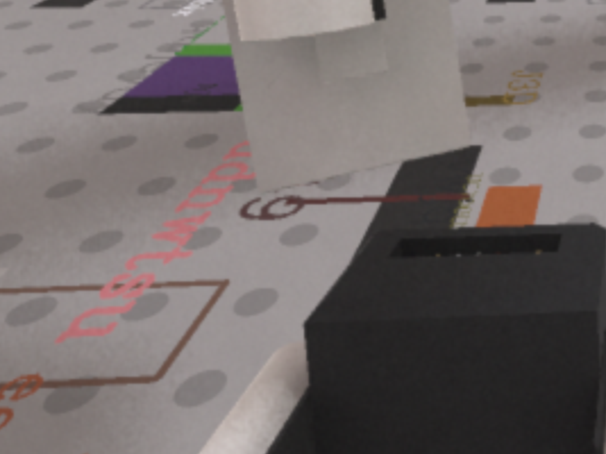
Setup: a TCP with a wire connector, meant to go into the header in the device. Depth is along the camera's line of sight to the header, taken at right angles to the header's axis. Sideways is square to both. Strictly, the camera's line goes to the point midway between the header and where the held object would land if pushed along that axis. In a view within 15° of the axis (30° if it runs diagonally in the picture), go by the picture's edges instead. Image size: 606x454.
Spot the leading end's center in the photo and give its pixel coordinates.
[369, 164]
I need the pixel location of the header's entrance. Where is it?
[477, 245]
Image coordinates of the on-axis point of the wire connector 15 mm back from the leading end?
[349, 47]
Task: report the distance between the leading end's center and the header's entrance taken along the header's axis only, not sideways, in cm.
2.0 cm
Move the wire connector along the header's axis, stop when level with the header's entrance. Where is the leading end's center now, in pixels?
[381, 307]
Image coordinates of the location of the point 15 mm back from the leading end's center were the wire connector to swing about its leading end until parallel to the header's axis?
[360, 47]
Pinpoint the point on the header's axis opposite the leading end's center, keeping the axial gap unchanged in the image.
[470, 121]
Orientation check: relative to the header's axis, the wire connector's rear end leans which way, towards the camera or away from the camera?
away
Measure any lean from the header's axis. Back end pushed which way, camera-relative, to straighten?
Toward the camera.
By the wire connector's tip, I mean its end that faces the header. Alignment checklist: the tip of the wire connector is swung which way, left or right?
right
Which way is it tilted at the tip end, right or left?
right
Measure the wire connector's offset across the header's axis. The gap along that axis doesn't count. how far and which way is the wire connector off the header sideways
13 mm left
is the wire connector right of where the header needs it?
no
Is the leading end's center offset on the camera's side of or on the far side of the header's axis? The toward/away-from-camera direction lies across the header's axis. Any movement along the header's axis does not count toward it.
camera's side
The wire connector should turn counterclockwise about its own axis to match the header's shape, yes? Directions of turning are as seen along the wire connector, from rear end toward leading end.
no
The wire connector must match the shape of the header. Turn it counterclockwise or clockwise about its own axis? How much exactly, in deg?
clockwise, 24 deg
